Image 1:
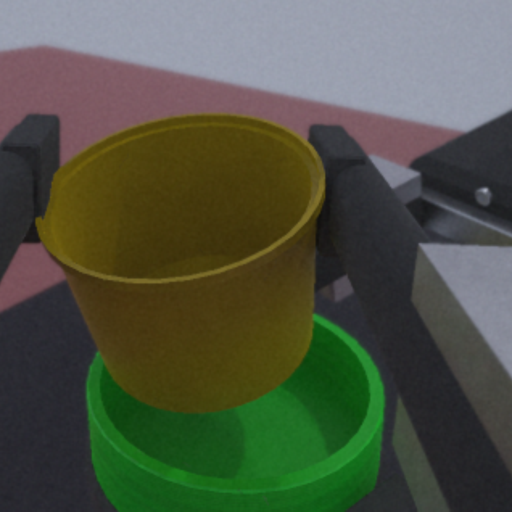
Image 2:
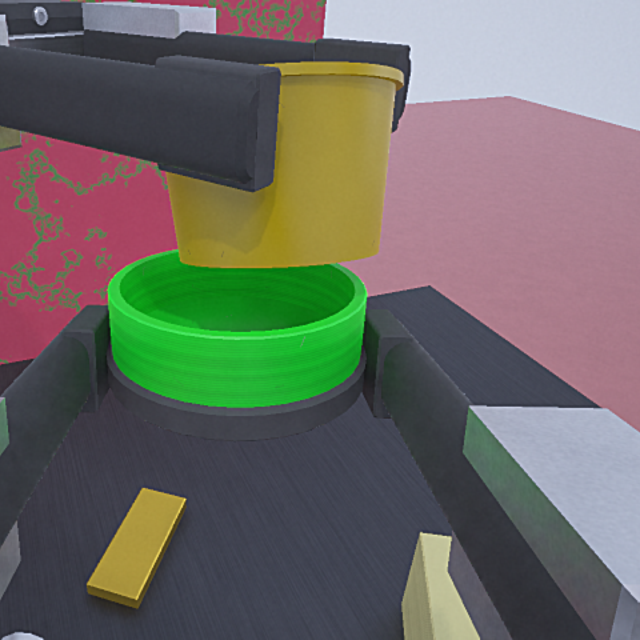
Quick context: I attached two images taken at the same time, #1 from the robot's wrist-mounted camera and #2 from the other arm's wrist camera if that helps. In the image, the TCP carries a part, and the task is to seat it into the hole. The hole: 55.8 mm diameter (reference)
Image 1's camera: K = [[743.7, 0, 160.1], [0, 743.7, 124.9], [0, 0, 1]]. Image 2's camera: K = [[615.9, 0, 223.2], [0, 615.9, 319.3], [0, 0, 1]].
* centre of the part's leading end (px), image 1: (205, 325)
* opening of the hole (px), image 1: (232, 375)
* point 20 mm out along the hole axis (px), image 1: (232, 292)
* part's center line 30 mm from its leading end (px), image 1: (183, 213)
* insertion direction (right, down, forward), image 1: [0.03, 0.94, 0.34]
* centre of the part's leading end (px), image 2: (278, 254)
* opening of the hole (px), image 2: (236, 282)
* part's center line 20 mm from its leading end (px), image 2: (275, 166)
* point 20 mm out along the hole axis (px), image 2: (238, 199)
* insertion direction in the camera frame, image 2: [-0.01, 0.91, 0.41]
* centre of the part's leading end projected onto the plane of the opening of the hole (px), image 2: (276, 282)
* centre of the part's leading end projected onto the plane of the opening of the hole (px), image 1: (205, 352)
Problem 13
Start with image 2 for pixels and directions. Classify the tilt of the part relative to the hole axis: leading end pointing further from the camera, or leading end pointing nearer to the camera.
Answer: nearer
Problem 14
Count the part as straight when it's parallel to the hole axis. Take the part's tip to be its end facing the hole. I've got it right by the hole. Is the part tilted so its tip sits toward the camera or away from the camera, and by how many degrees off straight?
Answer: Tip toward the camera, 11.8°
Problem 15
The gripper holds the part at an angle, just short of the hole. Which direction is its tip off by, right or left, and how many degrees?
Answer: Right, 4.0 degrees
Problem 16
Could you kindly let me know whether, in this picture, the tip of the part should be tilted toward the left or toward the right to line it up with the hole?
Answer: The tip should be tilted toward the left.
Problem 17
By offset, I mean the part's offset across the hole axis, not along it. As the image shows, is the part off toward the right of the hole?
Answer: Yes
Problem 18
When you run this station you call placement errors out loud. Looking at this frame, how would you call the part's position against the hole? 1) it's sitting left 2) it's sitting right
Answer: 2
